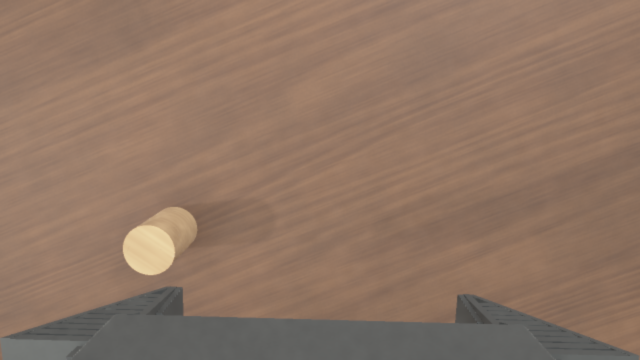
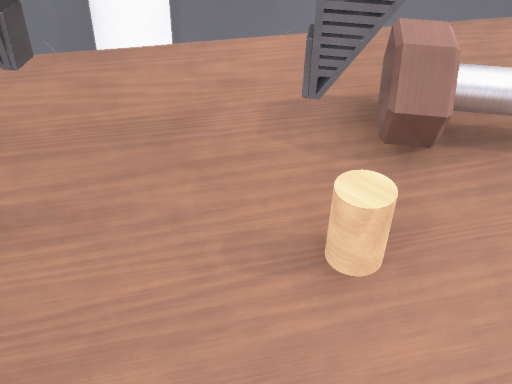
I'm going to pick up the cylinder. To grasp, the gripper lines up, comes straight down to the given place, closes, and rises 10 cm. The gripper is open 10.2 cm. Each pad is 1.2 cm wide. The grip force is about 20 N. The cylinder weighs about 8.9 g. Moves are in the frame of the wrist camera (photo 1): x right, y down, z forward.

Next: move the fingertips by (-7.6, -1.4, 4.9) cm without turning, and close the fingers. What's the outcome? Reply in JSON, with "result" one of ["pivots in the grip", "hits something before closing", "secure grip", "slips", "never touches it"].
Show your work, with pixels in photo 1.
Open fingertips: (60, 245) and (268, 250)
Their height above the table: 1.9 cm
Way in: clear.
The fingers overlap it by 1.6 cm from their tips.
Width at the pads: 2.2 cm
Once gripped, the pads press on it head-on.
Weight: about 8.9 g
Center of mass: (163, 238), 0.4 cm horizontally from the middle of where it's gripped
The pads can hold that.
Answer: {"result": "secure grip"}

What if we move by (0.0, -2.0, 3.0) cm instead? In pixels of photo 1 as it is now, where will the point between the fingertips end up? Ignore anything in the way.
(319, 240)

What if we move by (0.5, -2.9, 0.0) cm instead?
(331, 229)

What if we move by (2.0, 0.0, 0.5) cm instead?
(371, 302)
